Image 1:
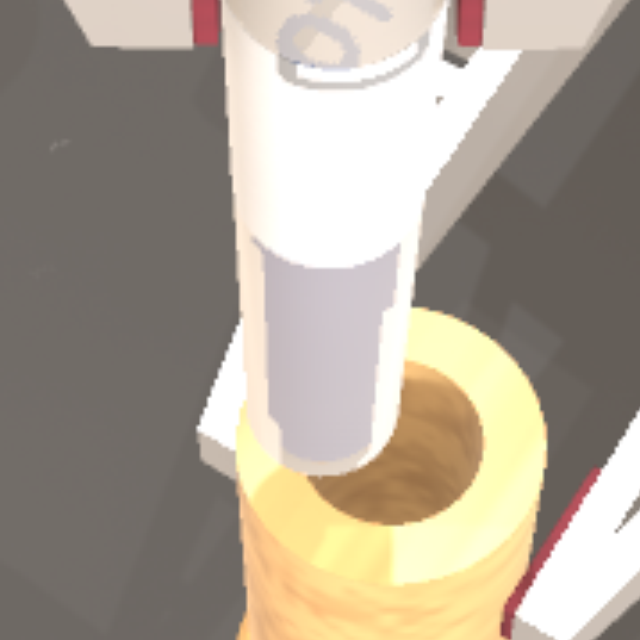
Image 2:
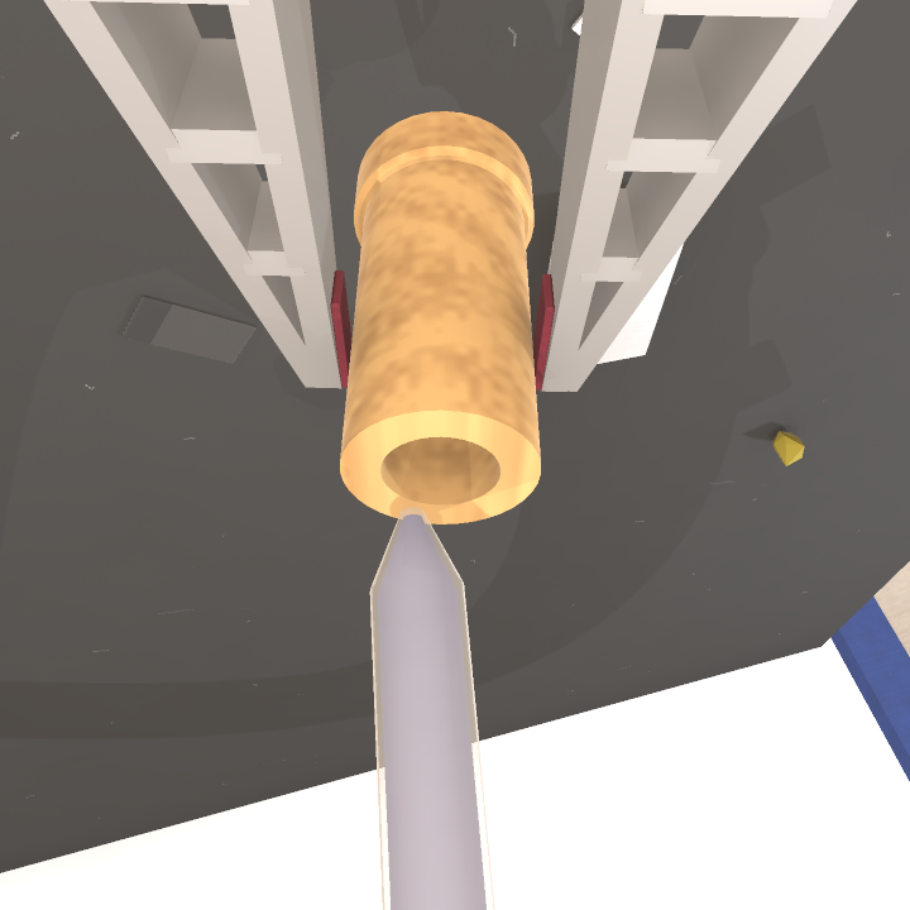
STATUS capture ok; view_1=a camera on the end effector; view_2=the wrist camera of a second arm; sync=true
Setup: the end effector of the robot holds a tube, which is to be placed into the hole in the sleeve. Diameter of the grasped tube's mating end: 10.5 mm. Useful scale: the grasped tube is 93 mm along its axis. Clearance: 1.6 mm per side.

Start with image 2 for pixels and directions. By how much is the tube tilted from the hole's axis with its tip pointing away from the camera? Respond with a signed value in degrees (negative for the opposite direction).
-6
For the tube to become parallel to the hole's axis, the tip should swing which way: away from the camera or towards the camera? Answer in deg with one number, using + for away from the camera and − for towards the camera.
6
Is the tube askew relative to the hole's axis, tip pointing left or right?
left
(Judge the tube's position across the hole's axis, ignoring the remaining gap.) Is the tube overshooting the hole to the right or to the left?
left
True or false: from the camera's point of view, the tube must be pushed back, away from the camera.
False
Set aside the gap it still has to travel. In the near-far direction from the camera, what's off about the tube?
It's too far from the camera.
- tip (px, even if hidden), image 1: x=321, y=446
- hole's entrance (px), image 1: x=390, y=440
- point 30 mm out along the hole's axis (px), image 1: x=400, y=224
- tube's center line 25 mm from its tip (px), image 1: x=325, y=320
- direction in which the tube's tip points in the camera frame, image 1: [-0.03, 0.39, 0.92]
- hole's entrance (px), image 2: x=440, y=472
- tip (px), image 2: x=412, y=512
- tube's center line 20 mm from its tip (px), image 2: x=423, y=683
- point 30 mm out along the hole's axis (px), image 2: x=436, y=737
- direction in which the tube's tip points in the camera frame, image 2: [-0.09, -0.87, 0.48]
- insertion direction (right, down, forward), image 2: [0.00, -0.81, 0.58]
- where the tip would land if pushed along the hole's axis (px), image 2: x=412, y=493
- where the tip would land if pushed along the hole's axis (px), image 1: x=321, y=463
